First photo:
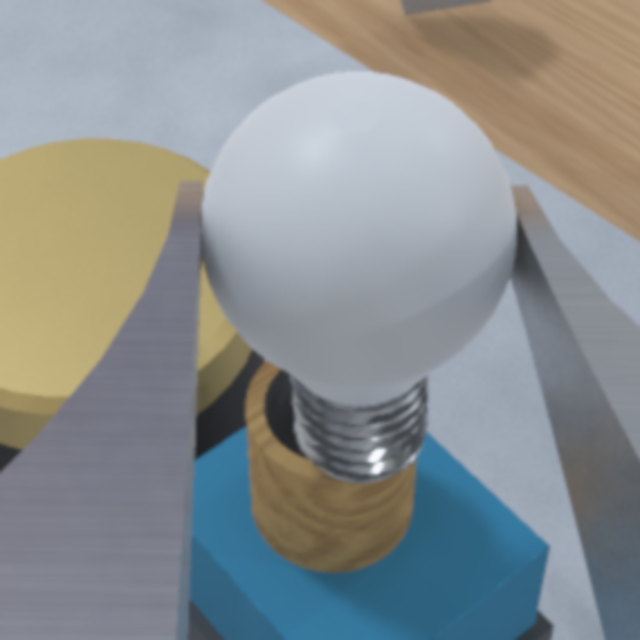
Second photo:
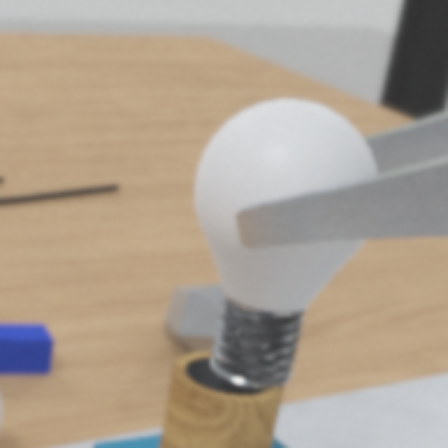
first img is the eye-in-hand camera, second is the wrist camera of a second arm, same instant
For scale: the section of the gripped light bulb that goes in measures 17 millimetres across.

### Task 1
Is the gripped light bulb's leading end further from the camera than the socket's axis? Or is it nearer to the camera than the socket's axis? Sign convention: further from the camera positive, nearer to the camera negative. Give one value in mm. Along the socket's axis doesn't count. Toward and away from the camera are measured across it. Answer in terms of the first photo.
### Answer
-3.8
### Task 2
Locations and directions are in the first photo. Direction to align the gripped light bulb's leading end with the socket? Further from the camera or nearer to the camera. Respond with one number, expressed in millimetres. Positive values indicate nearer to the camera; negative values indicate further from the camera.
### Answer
-3.8
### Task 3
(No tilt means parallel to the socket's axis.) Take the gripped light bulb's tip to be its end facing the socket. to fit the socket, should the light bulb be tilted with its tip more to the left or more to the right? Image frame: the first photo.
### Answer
left
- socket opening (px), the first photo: [332, 405]
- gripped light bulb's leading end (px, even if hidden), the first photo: [360, 429]
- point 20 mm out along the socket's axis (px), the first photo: [333, 306]
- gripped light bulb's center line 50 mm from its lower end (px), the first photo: [355, 149]
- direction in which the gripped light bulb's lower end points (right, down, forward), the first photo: [0.07, 0.70, 0.71]
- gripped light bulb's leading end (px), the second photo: [250, 371]
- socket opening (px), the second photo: [228, 375]
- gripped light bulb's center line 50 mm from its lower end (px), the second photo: [299, 129]
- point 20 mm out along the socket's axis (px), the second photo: [246, 282]
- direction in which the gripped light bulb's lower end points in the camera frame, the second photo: [-0.14, 0.88, 0.45]
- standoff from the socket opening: 0.4 mm
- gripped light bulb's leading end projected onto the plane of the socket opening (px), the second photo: [249, 373]
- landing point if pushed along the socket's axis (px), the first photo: [360, 431]
